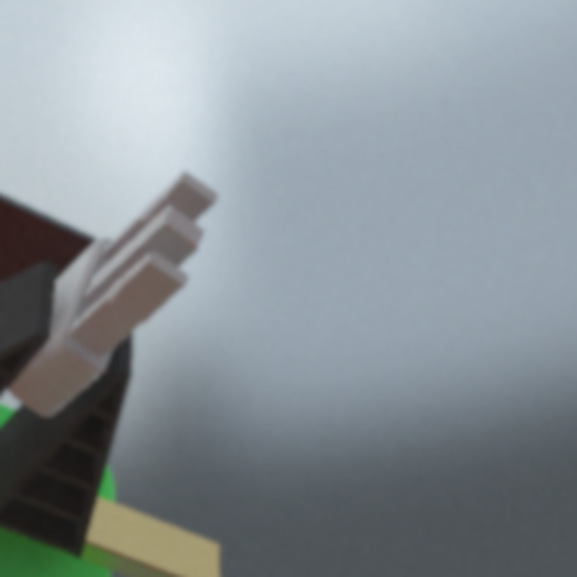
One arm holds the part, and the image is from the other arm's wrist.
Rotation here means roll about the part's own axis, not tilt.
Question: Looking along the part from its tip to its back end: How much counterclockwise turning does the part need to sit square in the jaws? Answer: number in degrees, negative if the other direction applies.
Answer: 12
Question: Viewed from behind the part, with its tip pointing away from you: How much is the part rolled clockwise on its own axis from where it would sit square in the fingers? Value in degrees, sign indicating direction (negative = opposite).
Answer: -12
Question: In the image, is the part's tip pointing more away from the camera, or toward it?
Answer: toward
